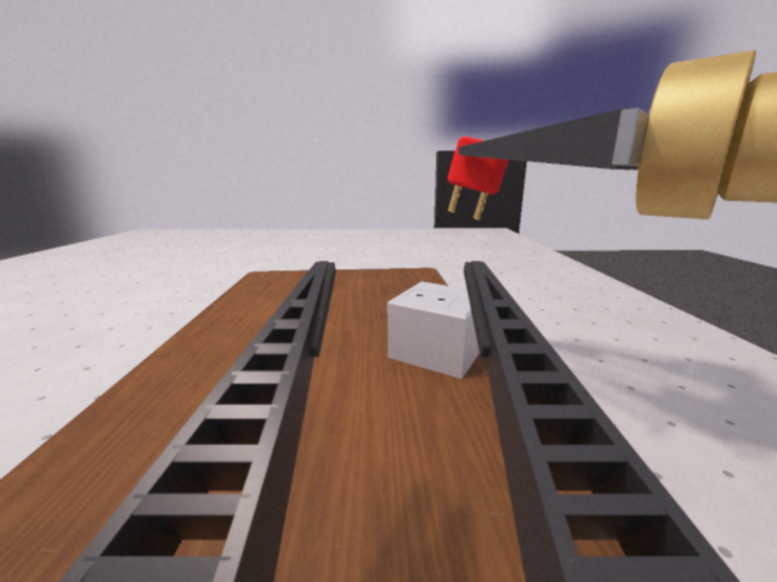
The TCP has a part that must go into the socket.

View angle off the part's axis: 84°
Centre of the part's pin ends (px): [463, 215]

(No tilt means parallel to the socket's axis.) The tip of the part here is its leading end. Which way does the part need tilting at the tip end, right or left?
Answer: Right

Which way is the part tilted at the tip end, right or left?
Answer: Left
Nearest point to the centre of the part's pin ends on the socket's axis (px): [433, 213]

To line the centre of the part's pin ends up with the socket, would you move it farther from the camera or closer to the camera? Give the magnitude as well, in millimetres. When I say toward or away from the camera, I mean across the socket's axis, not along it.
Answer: Can't tell exactly from this view: somewhere between 2 mm farther and 14 mm farther. I'd look again from closer, or from another side.
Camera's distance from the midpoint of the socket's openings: 27.4 cm

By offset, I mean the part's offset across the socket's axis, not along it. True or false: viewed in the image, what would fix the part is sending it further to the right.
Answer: False
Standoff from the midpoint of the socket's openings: 65 mm

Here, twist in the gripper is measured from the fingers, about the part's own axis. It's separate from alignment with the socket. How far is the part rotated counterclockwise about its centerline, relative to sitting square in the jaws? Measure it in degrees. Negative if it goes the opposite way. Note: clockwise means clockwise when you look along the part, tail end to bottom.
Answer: 16
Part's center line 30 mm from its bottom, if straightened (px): [466, 170]

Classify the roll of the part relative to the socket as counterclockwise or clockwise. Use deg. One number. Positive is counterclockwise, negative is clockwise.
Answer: 3
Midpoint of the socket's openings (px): [430, 297]
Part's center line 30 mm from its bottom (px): [476, 171]
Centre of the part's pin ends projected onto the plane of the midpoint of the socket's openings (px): [458, 302]
